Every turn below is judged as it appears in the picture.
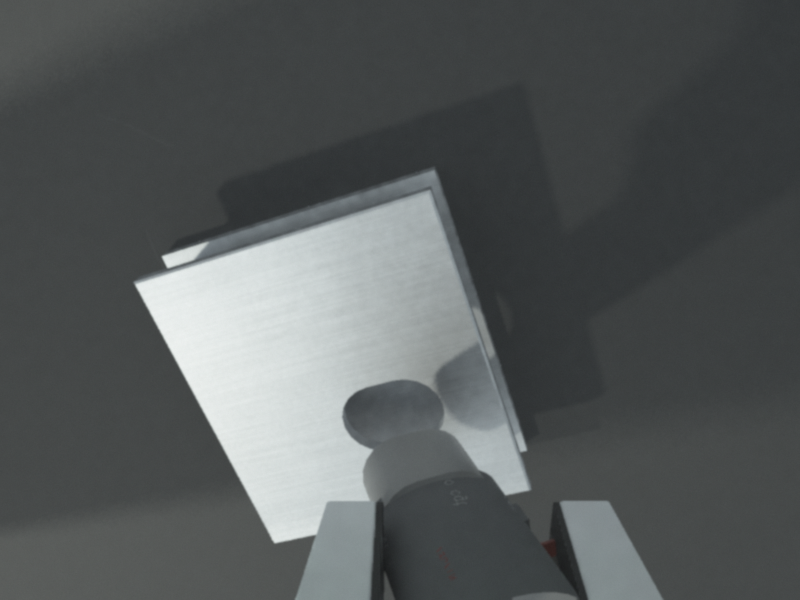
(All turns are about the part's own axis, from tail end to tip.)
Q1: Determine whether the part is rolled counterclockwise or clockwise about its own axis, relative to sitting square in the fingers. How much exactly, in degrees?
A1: counterclockwise, 9 degrees
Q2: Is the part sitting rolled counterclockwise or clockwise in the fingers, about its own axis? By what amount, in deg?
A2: counterclockwise, 9 degrees
